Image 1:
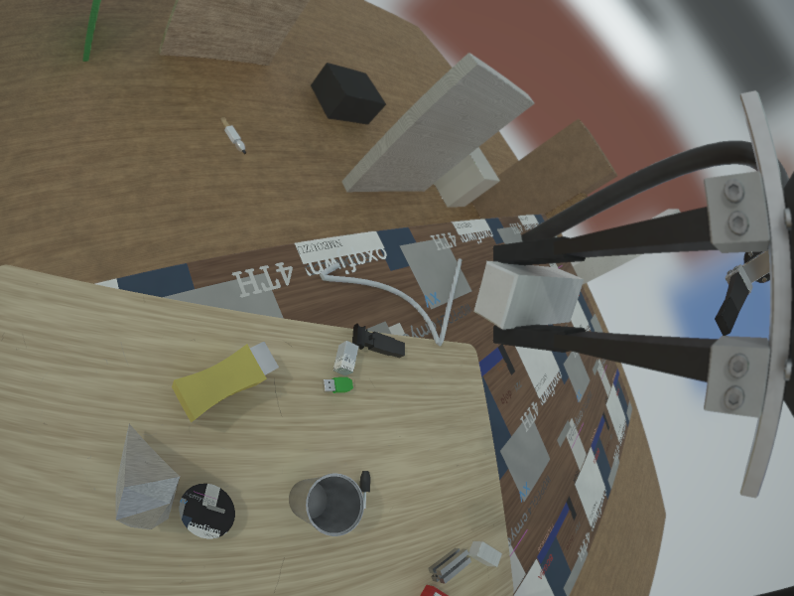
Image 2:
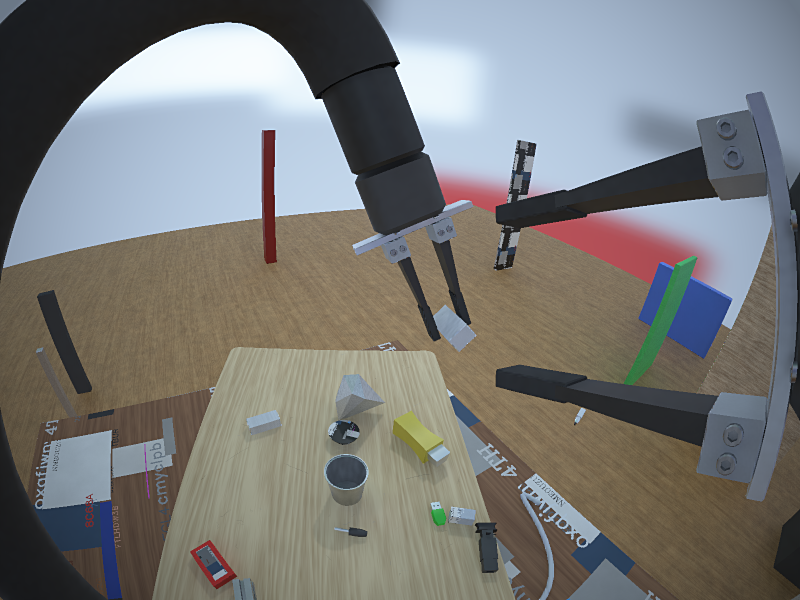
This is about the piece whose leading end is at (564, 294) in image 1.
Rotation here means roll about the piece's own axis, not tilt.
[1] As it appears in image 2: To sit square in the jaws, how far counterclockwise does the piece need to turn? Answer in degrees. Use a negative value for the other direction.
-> -21
